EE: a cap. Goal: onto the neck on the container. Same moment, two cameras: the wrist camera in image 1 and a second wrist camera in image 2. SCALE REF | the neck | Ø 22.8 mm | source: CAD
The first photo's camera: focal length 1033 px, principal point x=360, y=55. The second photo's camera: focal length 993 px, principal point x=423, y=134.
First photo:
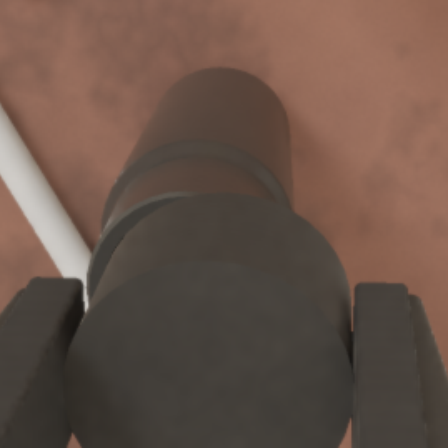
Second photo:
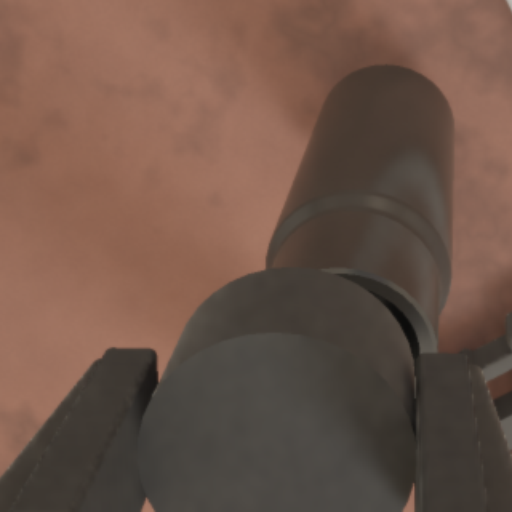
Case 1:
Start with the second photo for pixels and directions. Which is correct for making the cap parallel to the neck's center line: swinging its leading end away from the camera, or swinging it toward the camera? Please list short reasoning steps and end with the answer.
Leading end at x=294, y=377
10 mm back along its center line: x=284, y=425
If it were straight, that would be at x=279, y=433
The difference has a component of 9.0 px toward the camera
At about 7.7 px/mm, that's 9.0 / 7.7 = 1.2 mm
Its back end leans asin(1.2 / 10) = 7° that way, so its leading end points away from the camera
Answer: Toward
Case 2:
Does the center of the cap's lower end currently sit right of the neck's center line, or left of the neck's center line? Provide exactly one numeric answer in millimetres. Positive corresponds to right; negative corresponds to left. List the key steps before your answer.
Leading end at x=294, y=377, neck at x=342, y=353
Gap along the axis ≈ 5.5 mm
Pushed straight on, it lands at x=301, y=350
Its miss has a component of 40.4 px left
Scale that way ≈ 8.33 px/mm
Offset = 40.4 / 8.33 = 4.8 mm
Answer: -4.8
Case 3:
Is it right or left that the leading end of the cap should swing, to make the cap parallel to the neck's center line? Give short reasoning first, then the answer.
Leading end at x=294, y=377
10 mm back along its center line: x=284, y=425
If it were straight, that would be at x=279, y=433
The difference has a component of 3.1 px right
At about 9.5 px/mm, that's 3.1 / 9.5 = 0.3 mm
Its back end leans asin(0.3 / 10) = 2° that way, so its leading end points left
Answer: Right
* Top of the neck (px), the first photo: x=186, y=287
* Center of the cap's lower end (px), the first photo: x=226, y=307
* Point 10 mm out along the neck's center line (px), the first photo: x=177, y=323
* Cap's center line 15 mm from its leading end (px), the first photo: x=210, y=385
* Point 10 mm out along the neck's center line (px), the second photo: x=332, y=404
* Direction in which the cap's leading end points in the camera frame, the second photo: [-0.02, -0.27, 0.96]
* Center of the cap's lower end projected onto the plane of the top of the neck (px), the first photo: x=228, y=288
